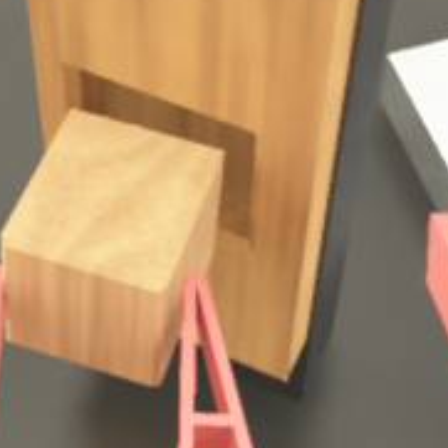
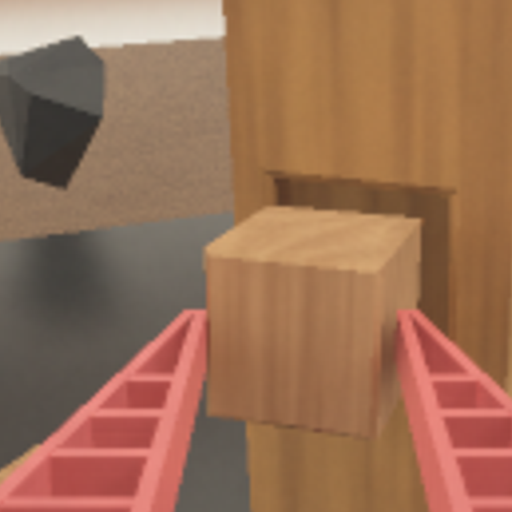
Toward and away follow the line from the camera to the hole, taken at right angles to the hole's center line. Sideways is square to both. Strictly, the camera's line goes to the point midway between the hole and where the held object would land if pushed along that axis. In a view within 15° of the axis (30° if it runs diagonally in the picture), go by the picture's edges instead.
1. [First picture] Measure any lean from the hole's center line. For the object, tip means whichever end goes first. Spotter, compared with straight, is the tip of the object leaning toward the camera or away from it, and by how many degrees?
Away from the camera, 9°

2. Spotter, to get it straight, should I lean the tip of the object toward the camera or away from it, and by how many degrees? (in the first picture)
Toward the camera, 9°

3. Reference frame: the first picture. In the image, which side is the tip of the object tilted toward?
Left

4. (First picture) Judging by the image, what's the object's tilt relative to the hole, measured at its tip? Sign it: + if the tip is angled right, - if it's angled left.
-4°

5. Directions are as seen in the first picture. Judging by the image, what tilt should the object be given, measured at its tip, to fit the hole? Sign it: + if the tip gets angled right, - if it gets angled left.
4°

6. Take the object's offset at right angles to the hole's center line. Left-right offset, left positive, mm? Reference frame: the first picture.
0.9 mm
